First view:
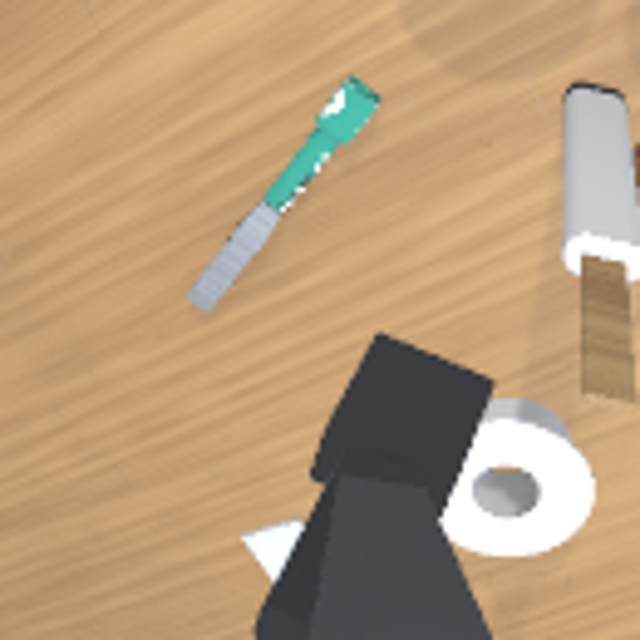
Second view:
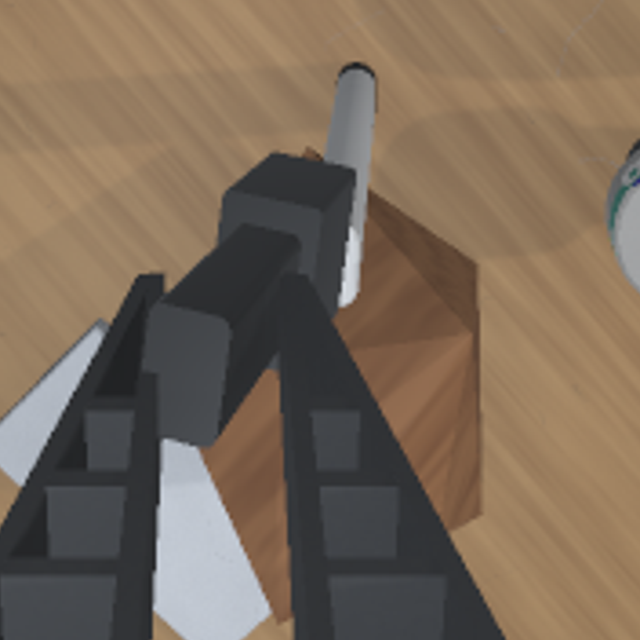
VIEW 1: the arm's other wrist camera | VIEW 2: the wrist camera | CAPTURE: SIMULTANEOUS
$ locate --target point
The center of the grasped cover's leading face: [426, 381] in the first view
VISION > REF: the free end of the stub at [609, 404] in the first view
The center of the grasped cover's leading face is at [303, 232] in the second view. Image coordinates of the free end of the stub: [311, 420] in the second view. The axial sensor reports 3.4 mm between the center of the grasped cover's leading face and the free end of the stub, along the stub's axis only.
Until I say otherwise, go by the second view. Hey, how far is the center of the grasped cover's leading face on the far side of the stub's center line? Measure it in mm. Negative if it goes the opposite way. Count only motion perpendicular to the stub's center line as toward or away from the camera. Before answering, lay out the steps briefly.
The second view: leading end at [303, 232], stub at [311, 420]
The first view: leading end at [426, 381], stub at [609, 404]
Let g be the gap along the axis, d the offset away from the second view's camera, and s the offset to the right in the second view
s ≈ -5.1 mm
In the second view it looks -22.7 mm out along the axis: 0.52 g + 0.85 d + 0.02 s = -22.7
In the first view it looks -27.9 mm across the axis (right is positive): 0.9 d + 0.43 s = -27.9
Solving: g = 3.2 mm, d = -28.6 mm
Final answer: -28.6
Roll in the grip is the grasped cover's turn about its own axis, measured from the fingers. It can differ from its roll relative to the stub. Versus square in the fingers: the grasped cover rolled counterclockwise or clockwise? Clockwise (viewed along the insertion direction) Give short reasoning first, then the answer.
Across its leading end, its midline runs from [260, 222] to [348, 241]
Square in the fingers, that would run from [259, 228] to [348, 235]
So it's rolled about 8° clockwise
Final answer: clockwise
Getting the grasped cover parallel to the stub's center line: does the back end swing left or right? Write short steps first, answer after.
Leading end at [303, 232]
50 mm back along its center line: [189, 367]
If it were straight, that would be at [261, 447]
The difference has a component of 84.1 px left
At about 10.31 px/mm, that's 84.1 / 10.31 = 8.2 mm
Its back end leans asin(8.2 / 50) = 9° that way, so its leading end points right
Final answer: right
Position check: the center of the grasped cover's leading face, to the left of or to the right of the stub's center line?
left
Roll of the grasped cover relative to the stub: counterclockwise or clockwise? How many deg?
clockwise, 5°
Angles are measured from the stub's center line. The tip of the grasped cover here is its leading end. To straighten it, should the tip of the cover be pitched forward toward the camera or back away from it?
The tip should be pitched forward toward the camera.
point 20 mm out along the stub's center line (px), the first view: [611, 483]
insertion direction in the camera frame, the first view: [0.16, -0.39, 0.91]
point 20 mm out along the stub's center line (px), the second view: [299, 509]
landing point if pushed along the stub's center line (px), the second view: [306, 221]
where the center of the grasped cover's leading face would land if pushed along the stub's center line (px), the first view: [429, 369]
